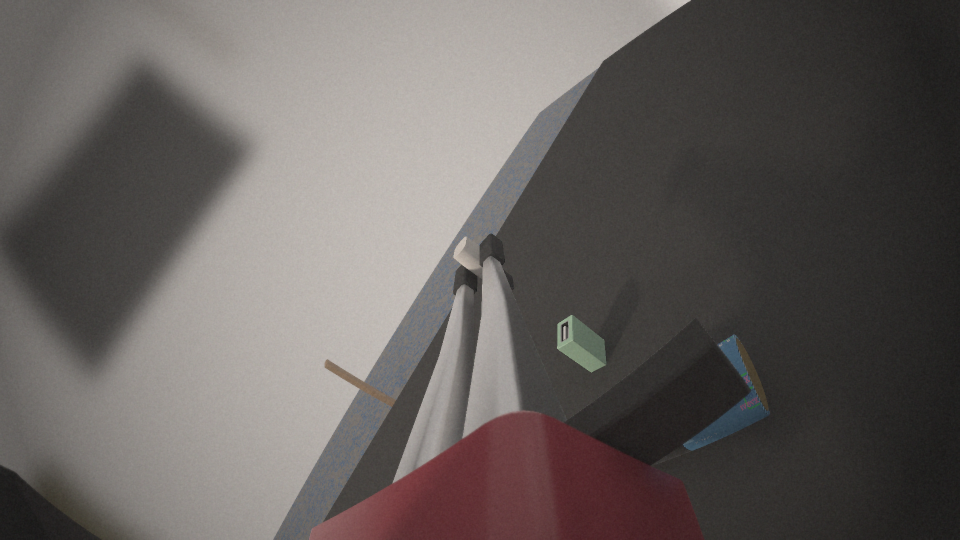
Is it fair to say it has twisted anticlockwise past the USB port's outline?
Yes

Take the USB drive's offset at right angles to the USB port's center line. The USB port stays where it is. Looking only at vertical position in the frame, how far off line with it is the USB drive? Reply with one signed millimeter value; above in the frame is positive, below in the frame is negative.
+2.3 mm

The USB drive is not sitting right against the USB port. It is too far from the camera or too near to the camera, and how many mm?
Too far from the camera, by 3.1 mm.
